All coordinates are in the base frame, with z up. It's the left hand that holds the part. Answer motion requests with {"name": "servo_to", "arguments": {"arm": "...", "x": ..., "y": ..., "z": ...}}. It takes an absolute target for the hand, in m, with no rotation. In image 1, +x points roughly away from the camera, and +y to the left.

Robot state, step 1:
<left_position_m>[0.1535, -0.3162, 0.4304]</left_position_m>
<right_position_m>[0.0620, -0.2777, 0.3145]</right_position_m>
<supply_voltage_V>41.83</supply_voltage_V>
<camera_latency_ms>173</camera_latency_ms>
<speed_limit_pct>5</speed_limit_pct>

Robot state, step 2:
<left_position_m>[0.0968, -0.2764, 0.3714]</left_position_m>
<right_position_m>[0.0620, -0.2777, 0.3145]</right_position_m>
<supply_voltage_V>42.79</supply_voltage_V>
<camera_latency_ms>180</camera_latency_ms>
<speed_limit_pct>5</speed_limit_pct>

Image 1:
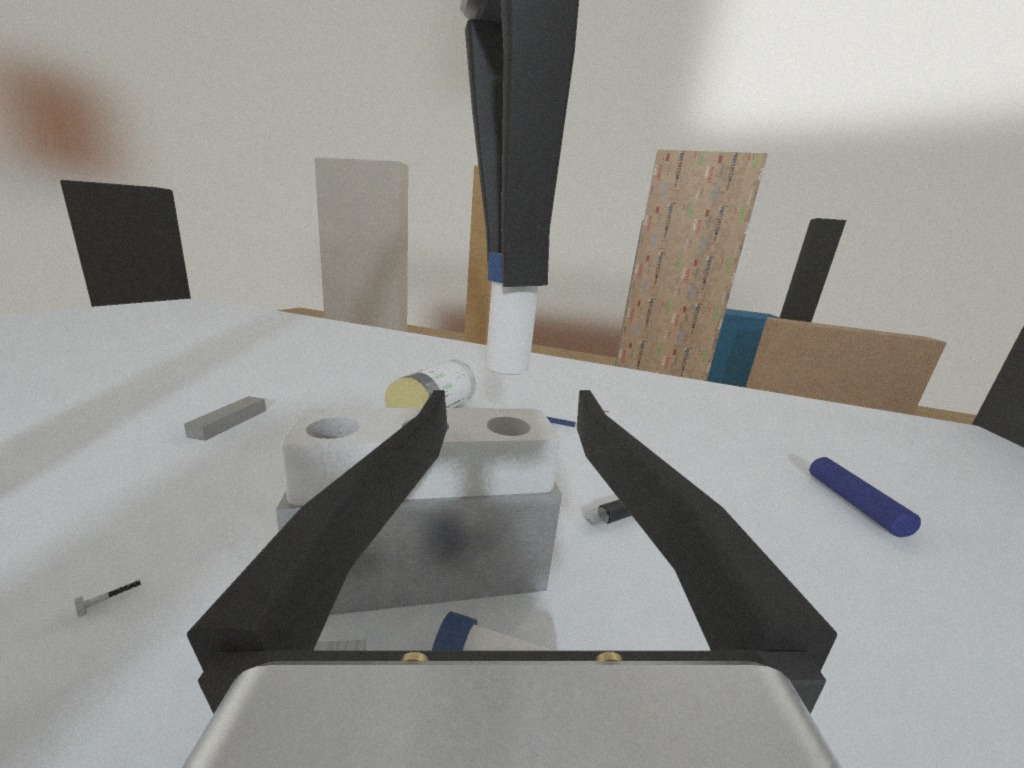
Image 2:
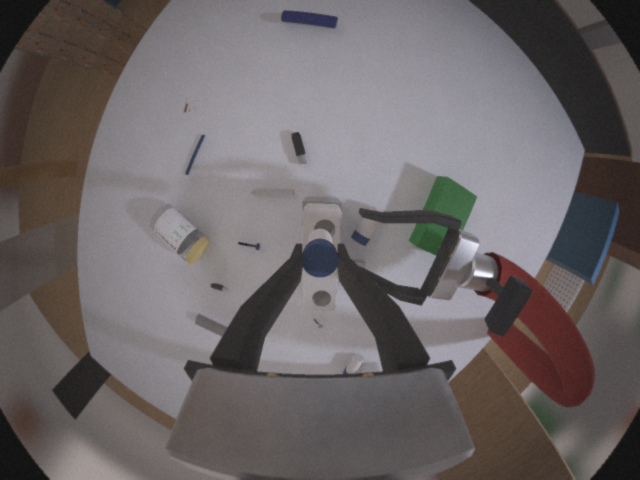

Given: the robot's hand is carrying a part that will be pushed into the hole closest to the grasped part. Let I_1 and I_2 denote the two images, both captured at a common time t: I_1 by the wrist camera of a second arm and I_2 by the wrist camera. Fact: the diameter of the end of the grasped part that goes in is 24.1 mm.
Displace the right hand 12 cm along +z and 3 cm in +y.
{"name": "servo_to", "arguments": {"arm": "right", "x": 0.0620, "y": -0.2477, "z": 0.4345}}
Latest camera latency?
180 ms
